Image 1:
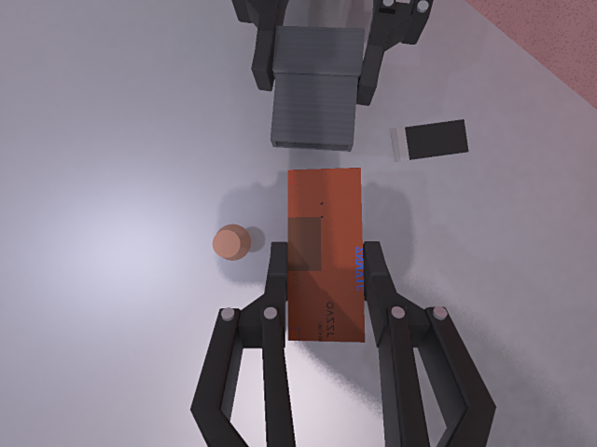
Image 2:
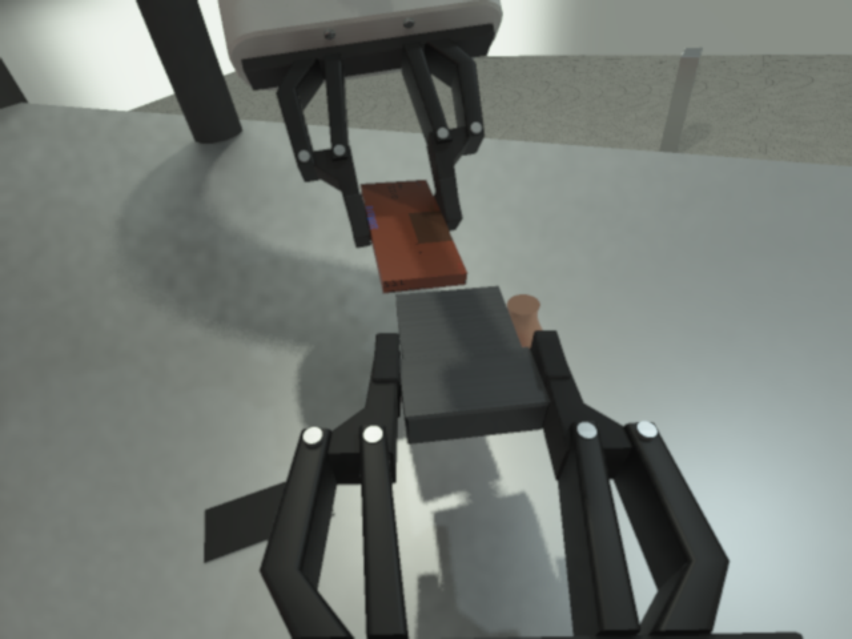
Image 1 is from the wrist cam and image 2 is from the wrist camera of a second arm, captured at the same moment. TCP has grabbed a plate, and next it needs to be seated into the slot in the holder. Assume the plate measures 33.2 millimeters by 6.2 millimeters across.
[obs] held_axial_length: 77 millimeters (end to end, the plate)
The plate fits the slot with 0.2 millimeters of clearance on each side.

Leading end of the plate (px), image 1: (323, 170)
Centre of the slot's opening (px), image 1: (311, 145)
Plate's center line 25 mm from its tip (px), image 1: (324, 223)
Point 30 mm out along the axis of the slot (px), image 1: (306, 209)
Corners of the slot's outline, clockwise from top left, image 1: (275, 141), (348, 145), (346, 150), (276, 146)
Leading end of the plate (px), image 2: (425, 283)
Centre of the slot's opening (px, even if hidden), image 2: (447, 301)
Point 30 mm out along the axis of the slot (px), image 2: (435, 254)
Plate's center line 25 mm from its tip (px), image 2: (413, 246)
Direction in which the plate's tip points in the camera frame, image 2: [0.20, 0.69, -0.70]
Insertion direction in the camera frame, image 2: [0.12, 0.69, -0.72]
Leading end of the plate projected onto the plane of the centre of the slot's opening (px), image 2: (429, 302)
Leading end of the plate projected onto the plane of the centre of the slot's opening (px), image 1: (325, 146)
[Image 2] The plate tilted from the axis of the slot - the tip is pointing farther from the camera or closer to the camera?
Farther
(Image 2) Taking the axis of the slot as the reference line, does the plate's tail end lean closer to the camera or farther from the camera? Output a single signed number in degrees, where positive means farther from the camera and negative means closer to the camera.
-2
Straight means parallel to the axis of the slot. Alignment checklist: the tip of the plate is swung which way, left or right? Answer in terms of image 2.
right
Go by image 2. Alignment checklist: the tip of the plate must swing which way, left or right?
left
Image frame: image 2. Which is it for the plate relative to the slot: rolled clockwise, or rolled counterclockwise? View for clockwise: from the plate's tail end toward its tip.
Counterclockwise
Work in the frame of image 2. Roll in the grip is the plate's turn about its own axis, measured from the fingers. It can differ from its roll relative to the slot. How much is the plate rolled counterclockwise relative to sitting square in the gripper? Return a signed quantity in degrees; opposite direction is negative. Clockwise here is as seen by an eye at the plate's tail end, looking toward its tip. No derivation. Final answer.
+6
